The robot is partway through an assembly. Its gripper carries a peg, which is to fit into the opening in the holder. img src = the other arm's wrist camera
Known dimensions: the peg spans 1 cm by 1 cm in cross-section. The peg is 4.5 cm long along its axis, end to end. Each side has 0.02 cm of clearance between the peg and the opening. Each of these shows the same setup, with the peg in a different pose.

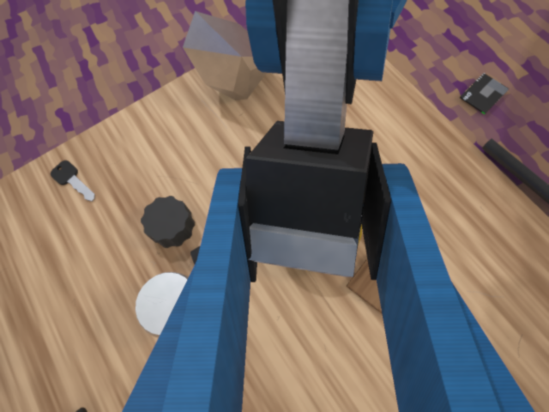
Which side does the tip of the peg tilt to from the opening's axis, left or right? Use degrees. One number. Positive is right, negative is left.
0
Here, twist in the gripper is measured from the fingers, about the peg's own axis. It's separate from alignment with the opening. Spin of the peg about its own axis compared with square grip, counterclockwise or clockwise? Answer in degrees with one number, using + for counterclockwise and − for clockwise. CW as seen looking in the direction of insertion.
0
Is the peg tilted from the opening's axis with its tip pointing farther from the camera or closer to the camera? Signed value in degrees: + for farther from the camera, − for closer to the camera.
0
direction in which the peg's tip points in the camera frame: [-0.02, 0.87, 0.50]

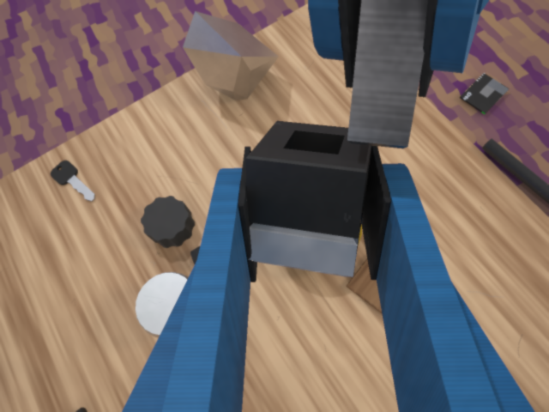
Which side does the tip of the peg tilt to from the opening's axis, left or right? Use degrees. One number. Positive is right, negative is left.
0
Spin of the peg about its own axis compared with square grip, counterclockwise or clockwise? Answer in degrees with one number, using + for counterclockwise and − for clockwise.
11
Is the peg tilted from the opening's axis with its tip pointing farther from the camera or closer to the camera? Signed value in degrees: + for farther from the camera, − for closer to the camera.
-3
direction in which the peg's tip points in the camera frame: [-0.03, 0.89, 0.45]

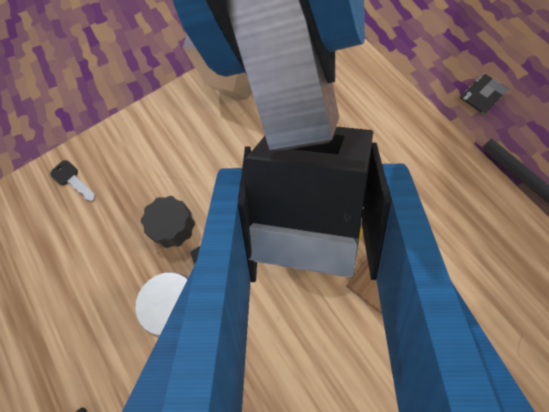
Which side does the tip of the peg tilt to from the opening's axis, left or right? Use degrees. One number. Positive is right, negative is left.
16
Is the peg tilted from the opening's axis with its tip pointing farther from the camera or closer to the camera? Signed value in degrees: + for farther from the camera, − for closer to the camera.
0
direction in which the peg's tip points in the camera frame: [0.26, 0.85, 0.46]

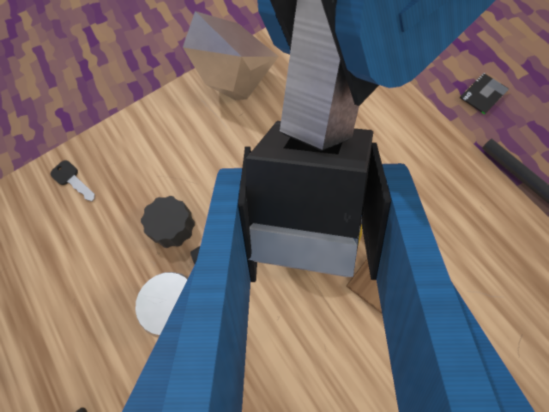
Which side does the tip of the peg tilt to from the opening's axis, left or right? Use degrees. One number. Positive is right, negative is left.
-6
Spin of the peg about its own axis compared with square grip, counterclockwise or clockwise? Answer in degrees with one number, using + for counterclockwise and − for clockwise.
10
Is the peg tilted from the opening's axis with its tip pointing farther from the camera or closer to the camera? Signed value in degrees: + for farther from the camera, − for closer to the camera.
1
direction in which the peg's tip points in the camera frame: [-0.13, 0.85, 0.51]

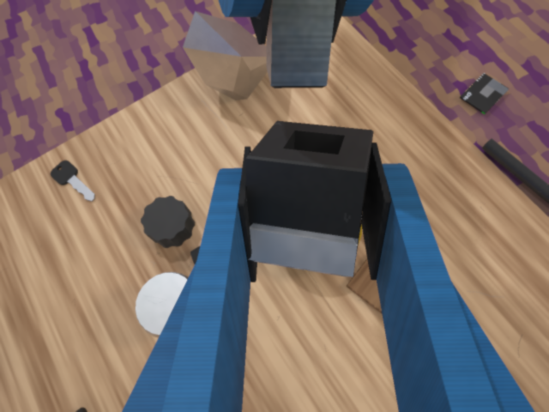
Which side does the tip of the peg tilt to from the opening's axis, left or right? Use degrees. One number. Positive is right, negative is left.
-2
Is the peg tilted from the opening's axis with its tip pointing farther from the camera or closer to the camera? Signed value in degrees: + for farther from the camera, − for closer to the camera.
8
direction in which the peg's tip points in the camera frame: [-0.04, 0.79, 0.61]

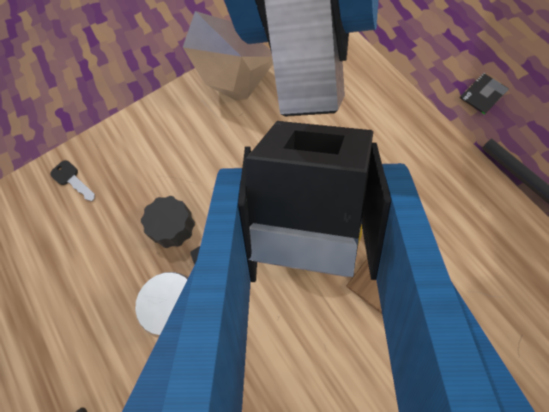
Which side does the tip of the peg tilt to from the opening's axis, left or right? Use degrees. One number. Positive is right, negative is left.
9
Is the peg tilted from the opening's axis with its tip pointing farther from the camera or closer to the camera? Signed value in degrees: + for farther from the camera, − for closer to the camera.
-2
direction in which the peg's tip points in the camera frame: [0.13, 0.88, 0.45]

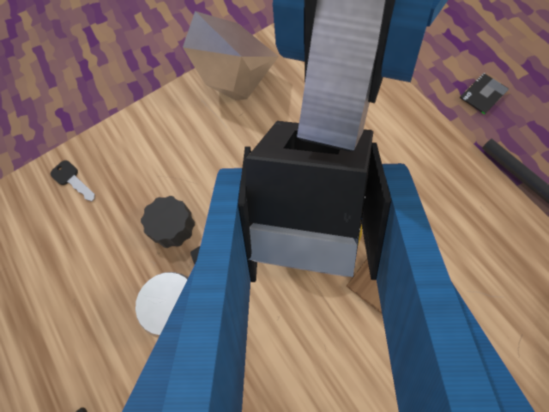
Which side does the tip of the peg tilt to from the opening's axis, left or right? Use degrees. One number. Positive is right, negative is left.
-6
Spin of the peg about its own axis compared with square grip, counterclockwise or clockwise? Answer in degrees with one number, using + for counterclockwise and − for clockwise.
0
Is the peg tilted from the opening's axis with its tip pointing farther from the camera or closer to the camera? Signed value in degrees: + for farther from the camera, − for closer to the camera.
1
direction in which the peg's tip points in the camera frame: [-0.12, 0.85, 0.51]
